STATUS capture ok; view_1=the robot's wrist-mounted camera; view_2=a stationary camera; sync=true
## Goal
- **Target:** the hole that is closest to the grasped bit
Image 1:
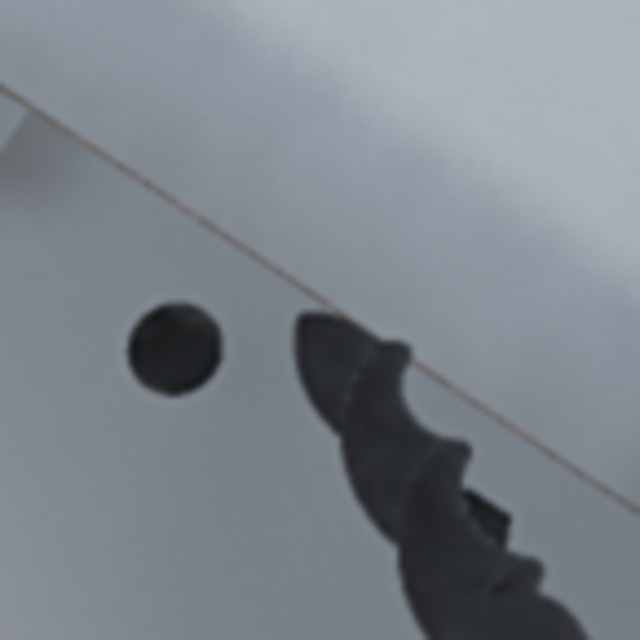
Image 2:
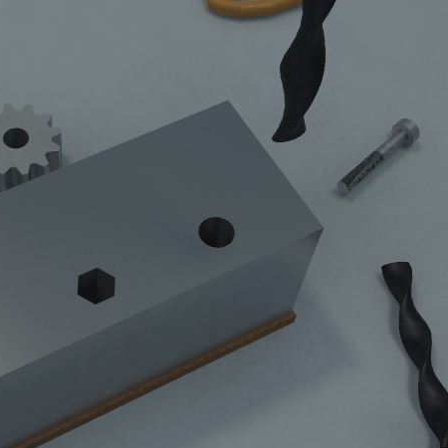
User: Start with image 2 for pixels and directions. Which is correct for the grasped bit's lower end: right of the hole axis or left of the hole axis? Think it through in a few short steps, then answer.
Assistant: Leading end at (288, 133), hole at (216, 232)
Gap along the axis ≈ 39.6 mm
Pushed straight in, it lands at (256, 247)
Its miss has a component of 42.7 px right
Scale that way ≈ 4.53 px/mm
Offset = 42.7 / 4.53 = 9.4 mm
=> Right
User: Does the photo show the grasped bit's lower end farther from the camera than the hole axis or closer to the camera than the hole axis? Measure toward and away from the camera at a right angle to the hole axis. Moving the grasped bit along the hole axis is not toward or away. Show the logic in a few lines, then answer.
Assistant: Image 2: leading end at (288, 133), hole at (216, 232)
Image 1: leading end at (343, 343), hole at (175, 349)
Let g be the gap along the axis, d the offset away from image 2's camera, and s the offset to the right in image 2
s ≈ 9.4 mm
In image 2 it looks 20.4 mm out along the axis: 0.56 g + 0.83 d - 0.03 s = 20.4
In image 1 it looks 8.7 mm out along the axis: 0.37 g - 0.6 d - 0.71 s = 8.7
Solving: g = 39.1 mm, d = -1.5 mm
=> Closer
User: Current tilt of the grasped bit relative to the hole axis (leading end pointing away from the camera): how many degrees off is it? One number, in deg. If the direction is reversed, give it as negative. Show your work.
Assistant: If it were straight, the grasped bit would be seen about 40° from end-on
It's seen about 51° from end-on
Its back end leans 51 - 40 = 11° farther from the camera, so its leading end points closer to the camera
=> -11
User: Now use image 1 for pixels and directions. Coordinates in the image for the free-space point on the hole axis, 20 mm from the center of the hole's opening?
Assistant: (253, 407)
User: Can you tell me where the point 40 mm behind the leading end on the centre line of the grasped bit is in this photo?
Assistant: (461, 559)
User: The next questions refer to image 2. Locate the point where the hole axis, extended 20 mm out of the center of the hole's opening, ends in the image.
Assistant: (227, 178)
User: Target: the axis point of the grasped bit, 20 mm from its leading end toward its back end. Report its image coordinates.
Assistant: (307, 41)
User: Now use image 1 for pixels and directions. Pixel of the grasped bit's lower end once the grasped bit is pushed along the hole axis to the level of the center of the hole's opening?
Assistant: (173, 237)
